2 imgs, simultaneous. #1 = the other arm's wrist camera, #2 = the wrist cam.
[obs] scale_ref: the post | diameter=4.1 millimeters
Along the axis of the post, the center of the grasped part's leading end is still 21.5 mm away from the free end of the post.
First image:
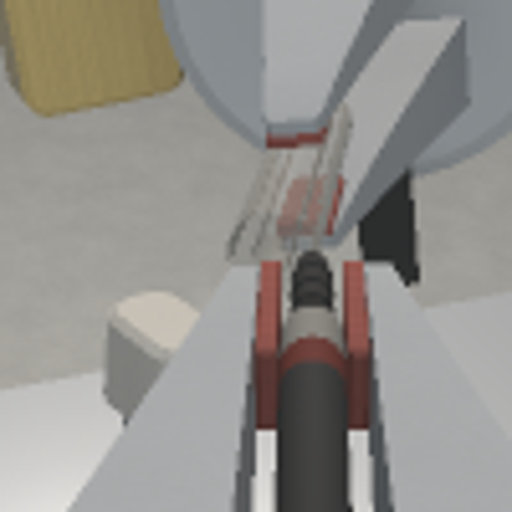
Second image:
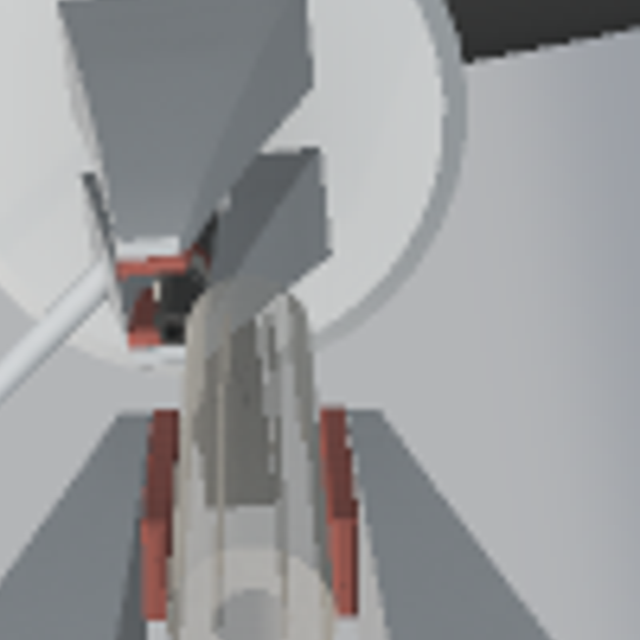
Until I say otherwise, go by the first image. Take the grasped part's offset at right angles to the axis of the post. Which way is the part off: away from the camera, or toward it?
away
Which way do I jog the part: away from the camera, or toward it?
toward
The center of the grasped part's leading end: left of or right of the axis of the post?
left
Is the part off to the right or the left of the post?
It's off to the left.
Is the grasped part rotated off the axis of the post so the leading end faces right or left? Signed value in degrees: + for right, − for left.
-6
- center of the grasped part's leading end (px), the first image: (272, 255)
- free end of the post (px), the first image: (312, 266)
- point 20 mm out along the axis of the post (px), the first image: (311, 194)
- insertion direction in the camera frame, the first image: [0.01, 0.41, -0.91]
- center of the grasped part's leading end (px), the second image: (248, 333)
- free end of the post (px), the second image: (173, 329)
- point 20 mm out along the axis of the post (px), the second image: (162, 389)
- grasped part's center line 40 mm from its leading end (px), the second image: (250, 555)
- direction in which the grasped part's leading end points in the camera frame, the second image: [0.01, -0.43, 0.90]
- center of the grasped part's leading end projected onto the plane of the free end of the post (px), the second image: (250, 274)
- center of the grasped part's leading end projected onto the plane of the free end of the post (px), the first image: (267, 338)
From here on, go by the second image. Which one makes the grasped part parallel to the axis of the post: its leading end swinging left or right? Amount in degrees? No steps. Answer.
right, 1°
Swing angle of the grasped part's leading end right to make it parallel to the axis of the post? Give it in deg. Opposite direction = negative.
1
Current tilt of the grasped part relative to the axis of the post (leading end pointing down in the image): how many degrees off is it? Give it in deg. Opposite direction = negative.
-6
